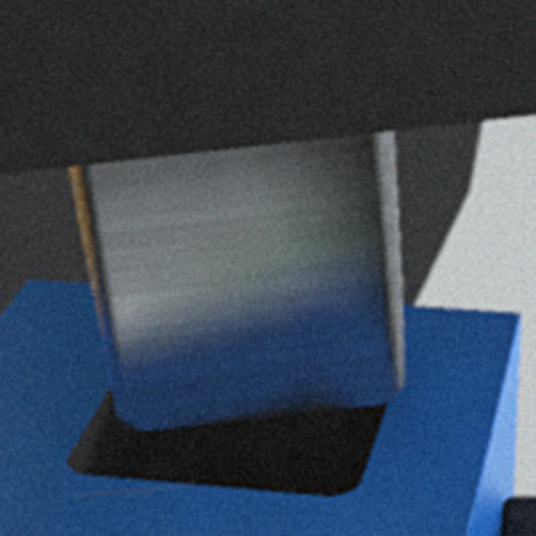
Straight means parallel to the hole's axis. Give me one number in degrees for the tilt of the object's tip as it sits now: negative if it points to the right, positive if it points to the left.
-3°
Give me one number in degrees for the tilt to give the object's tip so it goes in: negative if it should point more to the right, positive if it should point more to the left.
+3°
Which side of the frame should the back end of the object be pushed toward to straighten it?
Right
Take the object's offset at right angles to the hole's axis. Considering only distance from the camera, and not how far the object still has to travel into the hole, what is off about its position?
It is too far from the camera
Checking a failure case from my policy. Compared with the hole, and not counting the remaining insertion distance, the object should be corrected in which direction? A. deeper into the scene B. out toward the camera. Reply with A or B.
B
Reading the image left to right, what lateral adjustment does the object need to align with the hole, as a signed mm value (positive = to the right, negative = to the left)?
-2.3 mm
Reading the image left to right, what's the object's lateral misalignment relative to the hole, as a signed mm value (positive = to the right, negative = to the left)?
+2.3 mm
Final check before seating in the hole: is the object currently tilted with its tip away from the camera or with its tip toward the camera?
It is tilted with its tip 4° away from the camera.
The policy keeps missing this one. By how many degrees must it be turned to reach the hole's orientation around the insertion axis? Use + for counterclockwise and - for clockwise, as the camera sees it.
-17°
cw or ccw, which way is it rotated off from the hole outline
ccw
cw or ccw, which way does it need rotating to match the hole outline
cw
